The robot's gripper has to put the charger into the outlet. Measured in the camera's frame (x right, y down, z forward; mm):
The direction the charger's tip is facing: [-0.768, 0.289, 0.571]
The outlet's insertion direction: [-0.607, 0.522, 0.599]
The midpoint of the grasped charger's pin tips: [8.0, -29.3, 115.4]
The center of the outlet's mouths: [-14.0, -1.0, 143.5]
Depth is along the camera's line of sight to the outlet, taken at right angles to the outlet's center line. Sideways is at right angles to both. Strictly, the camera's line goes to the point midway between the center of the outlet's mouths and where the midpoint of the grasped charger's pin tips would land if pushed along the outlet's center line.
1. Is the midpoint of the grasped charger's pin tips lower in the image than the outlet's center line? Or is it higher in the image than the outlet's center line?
Higher

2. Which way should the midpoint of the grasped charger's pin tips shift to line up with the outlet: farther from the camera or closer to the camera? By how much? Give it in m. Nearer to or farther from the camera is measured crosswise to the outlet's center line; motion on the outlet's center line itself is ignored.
Farther, 0.0005 m

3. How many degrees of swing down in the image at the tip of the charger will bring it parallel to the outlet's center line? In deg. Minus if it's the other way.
16
